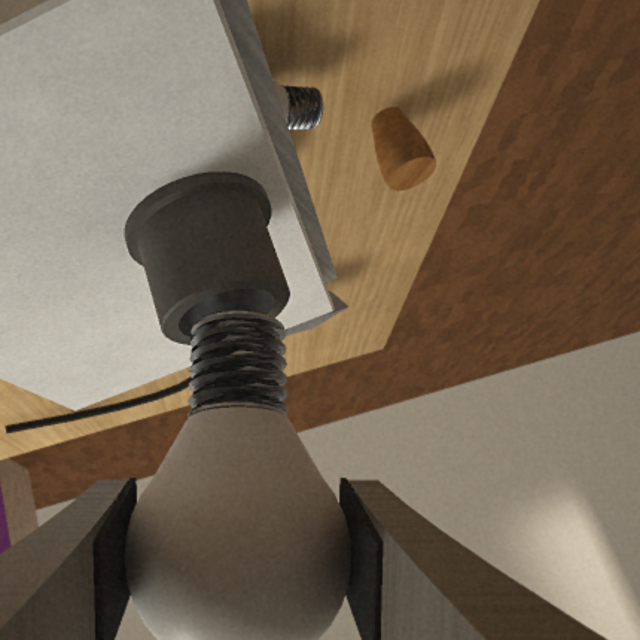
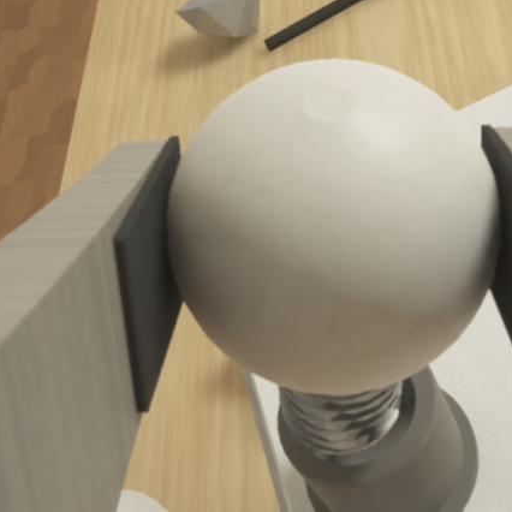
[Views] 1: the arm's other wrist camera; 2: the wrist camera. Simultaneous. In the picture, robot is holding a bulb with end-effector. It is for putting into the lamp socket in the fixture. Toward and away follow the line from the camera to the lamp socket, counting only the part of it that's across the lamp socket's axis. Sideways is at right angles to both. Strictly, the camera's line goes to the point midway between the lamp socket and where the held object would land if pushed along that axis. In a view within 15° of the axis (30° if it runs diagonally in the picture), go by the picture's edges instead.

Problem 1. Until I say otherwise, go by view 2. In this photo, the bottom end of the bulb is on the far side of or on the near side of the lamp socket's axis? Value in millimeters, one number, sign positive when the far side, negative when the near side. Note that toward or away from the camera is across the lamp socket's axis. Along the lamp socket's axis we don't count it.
-0.4
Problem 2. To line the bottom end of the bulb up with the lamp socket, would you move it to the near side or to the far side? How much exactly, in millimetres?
Far side, 0.4 mm
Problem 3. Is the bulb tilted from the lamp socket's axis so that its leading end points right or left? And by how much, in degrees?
Left, 15°
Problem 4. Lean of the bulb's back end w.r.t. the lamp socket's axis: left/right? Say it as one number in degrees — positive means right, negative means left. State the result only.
+15
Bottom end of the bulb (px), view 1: (238, 328)
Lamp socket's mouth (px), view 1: (226, 314)
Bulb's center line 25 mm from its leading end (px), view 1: (238, 470)
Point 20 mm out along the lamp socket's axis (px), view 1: (259, 418)
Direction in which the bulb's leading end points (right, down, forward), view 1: [0.00, -0.94, 0.35]
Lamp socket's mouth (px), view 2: (355, 404)
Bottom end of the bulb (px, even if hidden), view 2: (340, 400)
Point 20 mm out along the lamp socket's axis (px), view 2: (309, 332)
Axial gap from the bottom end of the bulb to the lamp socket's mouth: 3.6 mm
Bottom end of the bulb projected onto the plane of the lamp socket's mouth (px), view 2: (348, 412)
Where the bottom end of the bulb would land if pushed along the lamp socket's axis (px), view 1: (232, 310)
